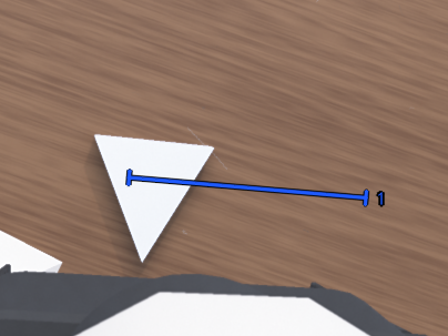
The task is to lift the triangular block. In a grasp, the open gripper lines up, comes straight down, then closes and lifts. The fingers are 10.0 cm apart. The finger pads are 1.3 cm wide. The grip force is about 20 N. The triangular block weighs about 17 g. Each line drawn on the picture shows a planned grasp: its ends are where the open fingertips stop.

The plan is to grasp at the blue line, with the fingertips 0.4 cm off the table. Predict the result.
A finger hits the triangular block on the way in.
